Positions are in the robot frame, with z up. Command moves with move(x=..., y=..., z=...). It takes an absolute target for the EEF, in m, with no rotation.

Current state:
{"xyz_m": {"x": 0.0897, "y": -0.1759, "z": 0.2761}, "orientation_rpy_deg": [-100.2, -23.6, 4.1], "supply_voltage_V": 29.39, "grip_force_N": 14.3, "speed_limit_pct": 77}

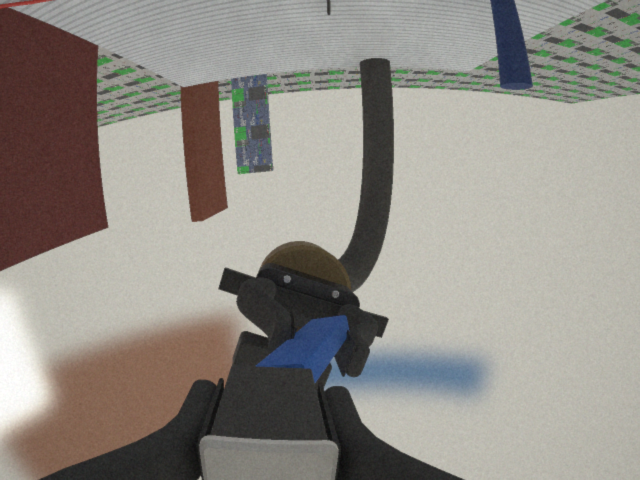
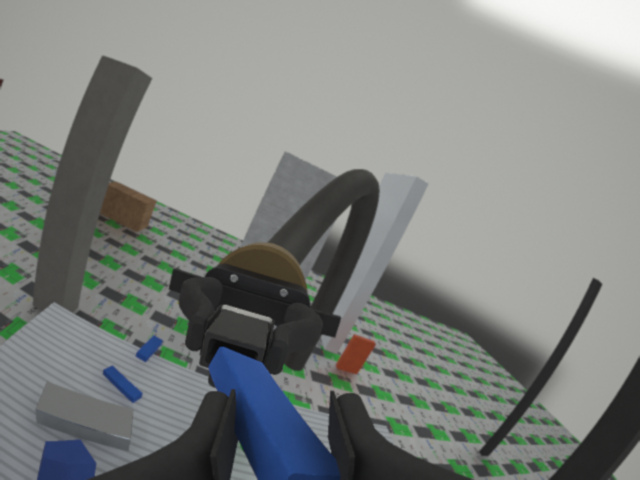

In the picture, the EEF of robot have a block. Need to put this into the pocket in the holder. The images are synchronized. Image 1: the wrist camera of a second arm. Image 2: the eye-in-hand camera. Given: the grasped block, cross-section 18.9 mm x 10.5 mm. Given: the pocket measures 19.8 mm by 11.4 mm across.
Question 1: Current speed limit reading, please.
77%

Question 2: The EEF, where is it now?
{"x": 0.0897, "y": -0.1759, "z": 0.2761}
